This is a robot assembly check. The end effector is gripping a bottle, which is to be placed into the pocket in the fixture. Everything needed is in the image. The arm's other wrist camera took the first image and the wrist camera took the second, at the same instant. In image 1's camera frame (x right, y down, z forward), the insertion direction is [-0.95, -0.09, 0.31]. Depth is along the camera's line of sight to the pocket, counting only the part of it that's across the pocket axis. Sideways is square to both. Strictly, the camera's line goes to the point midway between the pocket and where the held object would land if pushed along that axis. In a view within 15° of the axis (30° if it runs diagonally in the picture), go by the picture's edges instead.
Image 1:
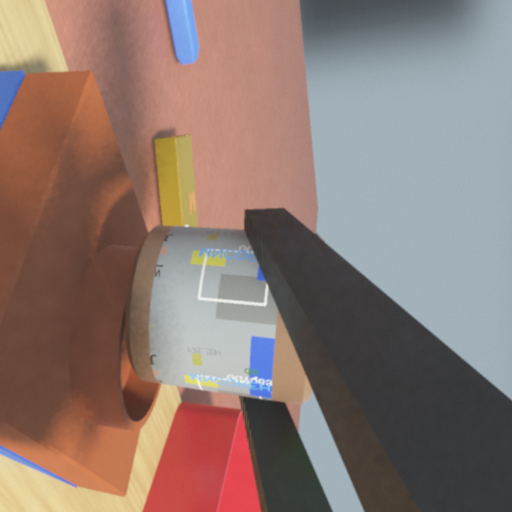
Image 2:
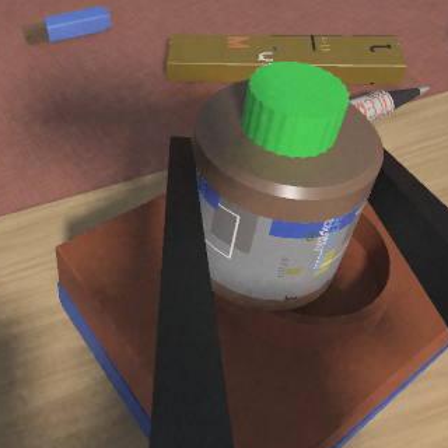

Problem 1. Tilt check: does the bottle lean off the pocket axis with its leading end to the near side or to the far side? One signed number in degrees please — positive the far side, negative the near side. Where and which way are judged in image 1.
+0.2

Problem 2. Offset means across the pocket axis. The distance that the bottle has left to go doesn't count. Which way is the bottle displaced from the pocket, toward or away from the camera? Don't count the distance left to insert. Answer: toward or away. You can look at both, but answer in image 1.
toward

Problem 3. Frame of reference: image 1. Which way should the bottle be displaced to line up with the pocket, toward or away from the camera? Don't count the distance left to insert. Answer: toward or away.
away
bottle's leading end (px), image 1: (148, 302)
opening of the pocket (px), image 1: (148, 338)
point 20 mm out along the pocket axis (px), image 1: (208, 346)
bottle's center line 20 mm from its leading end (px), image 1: (212, 308)
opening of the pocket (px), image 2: (302, 242)
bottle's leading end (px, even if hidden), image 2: (256, 246)
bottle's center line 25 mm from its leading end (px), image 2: (271, 192)
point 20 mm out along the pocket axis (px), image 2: (317, 200)
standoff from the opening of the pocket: 2.0 mm
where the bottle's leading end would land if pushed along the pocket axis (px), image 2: (255, 250)
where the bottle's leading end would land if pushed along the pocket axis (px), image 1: (142, 301)

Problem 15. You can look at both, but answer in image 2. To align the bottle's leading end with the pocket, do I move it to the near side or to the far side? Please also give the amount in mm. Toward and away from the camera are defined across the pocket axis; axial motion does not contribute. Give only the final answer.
far side, 10.0 mm

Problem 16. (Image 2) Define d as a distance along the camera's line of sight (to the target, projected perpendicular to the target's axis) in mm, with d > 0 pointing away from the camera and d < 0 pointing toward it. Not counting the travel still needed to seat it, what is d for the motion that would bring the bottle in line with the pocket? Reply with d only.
10.0
